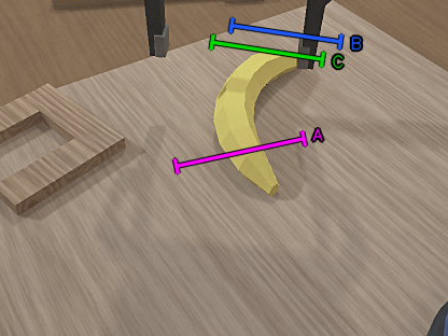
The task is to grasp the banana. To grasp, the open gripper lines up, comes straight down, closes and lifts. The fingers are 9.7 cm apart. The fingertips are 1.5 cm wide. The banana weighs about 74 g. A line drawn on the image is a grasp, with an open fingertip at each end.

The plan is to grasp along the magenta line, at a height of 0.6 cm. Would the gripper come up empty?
No.
